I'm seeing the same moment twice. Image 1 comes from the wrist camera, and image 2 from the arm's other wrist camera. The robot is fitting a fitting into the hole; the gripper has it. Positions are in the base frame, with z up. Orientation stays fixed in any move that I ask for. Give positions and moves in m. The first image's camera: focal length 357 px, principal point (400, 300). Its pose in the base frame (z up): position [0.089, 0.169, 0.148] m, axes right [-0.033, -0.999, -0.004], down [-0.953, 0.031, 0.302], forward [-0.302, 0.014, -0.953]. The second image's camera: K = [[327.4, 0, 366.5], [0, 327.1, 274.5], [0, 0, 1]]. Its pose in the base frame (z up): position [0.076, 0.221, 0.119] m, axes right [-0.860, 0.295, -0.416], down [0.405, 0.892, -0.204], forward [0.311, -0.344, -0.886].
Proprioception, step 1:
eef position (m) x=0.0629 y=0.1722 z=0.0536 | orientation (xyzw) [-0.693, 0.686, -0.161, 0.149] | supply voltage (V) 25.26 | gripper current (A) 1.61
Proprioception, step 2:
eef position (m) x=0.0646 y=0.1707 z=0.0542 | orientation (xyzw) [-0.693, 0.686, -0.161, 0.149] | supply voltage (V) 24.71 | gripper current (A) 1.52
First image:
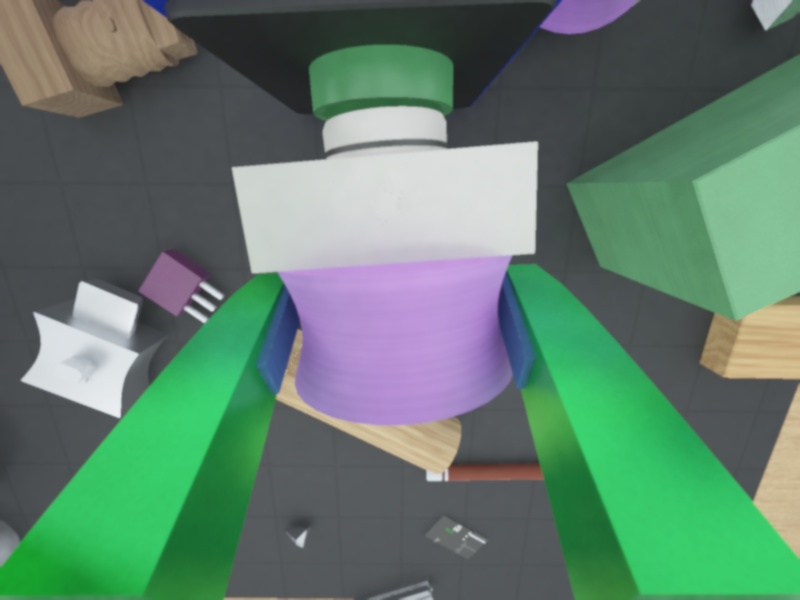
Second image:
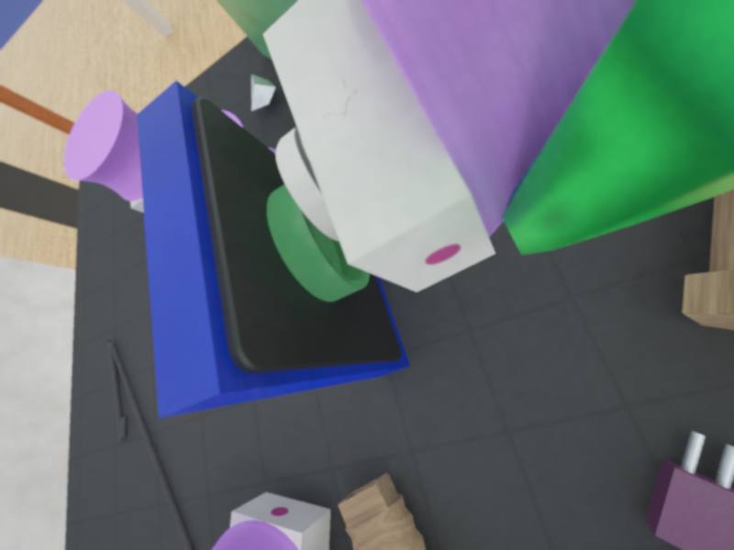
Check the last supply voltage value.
24.71 V
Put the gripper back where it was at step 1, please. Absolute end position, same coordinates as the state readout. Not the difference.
x=0.0629 y=0.1722 z=0.0536
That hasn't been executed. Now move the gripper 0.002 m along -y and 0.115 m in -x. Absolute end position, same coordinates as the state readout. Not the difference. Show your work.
Now at x=0.0646 y=0.1707 z=0.0542
Move by x=-0.1150 y=-0.0020 z=0.0000
x: 0.0646 - 0.1150 = -0.0504
y: 0.1707 - 0.0020 = 0.1687
z: 0.0542 + 0.0000 = 0.0542
=> x=-0.0504 y=0.1687 z=0.0542
